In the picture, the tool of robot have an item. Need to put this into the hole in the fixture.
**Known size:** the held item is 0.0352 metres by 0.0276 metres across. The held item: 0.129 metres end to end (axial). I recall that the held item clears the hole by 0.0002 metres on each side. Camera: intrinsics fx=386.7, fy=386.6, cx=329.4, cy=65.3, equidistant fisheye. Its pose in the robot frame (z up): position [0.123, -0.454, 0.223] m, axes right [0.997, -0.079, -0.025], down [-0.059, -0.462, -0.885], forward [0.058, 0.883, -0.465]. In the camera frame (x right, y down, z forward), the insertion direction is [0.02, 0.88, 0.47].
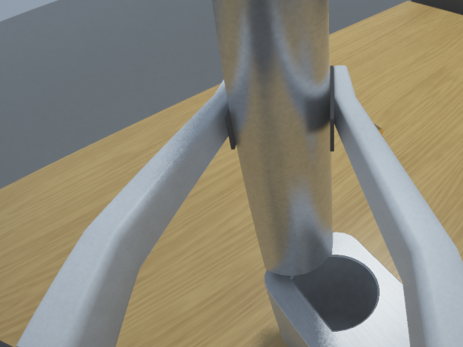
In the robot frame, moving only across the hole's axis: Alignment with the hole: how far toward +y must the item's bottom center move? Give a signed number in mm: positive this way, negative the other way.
-23.9
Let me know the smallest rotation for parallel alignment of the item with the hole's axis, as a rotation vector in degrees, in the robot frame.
[-1, 0, 0]
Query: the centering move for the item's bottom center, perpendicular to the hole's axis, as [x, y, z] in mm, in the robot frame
[15.5, -23.9, 0.0]
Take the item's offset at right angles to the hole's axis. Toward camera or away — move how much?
24.5 mm toward the camera.
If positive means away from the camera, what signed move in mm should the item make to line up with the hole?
-24.5 mm
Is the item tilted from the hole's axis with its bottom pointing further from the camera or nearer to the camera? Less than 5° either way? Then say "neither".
neither
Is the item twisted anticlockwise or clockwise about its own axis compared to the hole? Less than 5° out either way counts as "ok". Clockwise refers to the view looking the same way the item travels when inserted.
Clockwise
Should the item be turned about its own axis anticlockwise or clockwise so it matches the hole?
Anticlockwise
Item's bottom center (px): (291, 241)
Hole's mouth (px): (332, 291)
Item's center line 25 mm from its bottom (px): (286, 204)
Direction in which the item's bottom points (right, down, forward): [0.02, 0.88, 0.47]
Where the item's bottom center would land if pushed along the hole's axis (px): (292, 247)
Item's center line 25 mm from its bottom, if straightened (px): (286, 204)
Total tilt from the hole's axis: 1°
